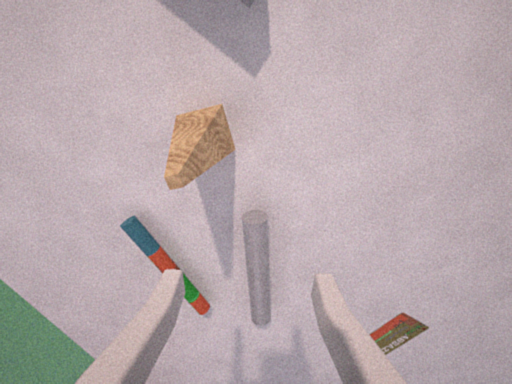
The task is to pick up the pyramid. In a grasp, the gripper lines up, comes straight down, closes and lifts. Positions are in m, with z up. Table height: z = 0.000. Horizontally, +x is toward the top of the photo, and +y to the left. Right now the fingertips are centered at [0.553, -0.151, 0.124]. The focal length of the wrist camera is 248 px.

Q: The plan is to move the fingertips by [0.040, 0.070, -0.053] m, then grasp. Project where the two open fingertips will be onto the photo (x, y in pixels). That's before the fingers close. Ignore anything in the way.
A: [74, 158] and [179, 161]

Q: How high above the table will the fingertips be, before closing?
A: 0.071 m

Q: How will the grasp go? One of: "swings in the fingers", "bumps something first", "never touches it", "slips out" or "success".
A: bumps something first

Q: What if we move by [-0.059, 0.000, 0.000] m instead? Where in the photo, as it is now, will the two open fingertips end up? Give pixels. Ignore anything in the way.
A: [198, 356] and [301, 358]

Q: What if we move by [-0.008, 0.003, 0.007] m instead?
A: [175, 308] and [307, 311]

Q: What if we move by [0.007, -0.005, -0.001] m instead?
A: [193, 270] and [325, 274]

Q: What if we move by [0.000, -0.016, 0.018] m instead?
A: [212, 317] and [361, 321]

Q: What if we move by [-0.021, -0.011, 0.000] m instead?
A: [211, 311] and [329, 314]

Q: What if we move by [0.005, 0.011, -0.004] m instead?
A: [161, 267] and [288, 271]

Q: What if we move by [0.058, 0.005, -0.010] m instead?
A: [156, 152] and [309, 158]
